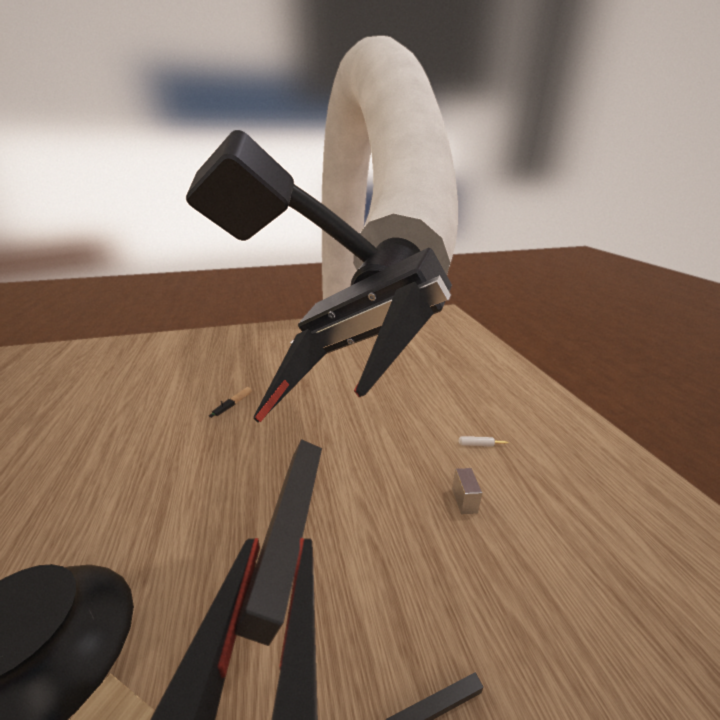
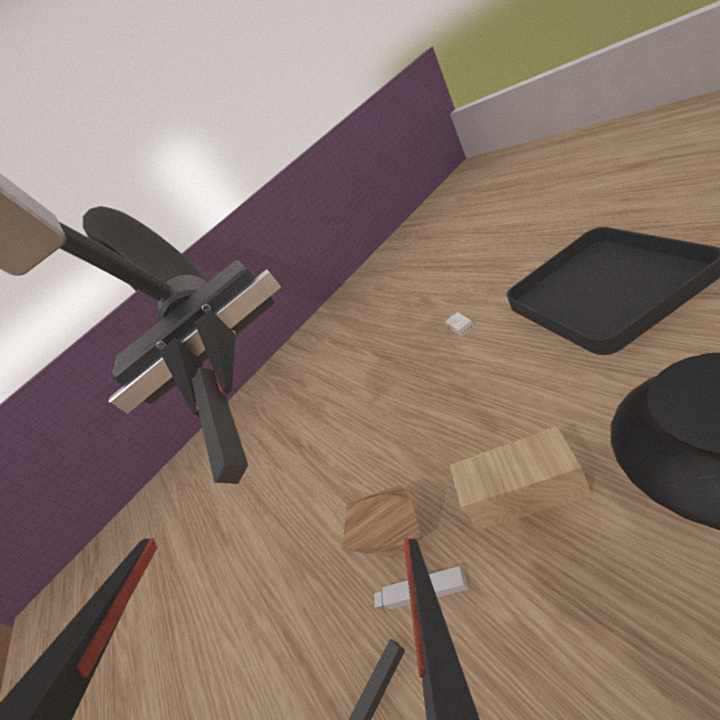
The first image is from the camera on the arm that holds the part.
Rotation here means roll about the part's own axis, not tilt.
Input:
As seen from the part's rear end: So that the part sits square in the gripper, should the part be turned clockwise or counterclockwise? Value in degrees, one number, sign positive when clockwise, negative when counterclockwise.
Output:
-26.2
